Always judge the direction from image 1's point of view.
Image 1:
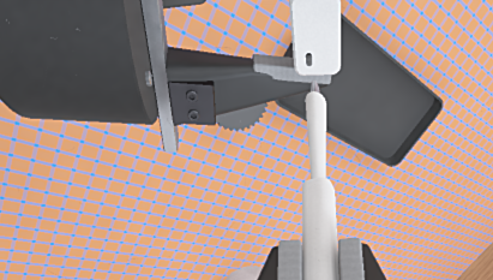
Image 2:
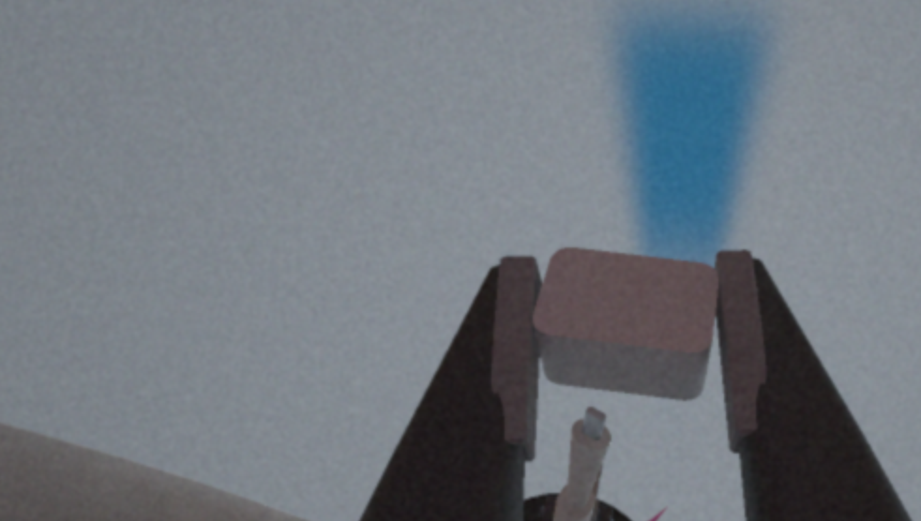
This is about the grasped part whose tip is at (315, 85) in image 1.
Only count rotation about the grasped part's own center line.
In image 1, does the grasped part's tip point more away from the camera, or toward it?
away
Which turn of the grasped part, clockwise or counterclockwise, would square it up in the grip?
clockwise
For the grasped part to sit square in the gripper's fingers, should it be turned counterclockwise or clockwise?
clockwise
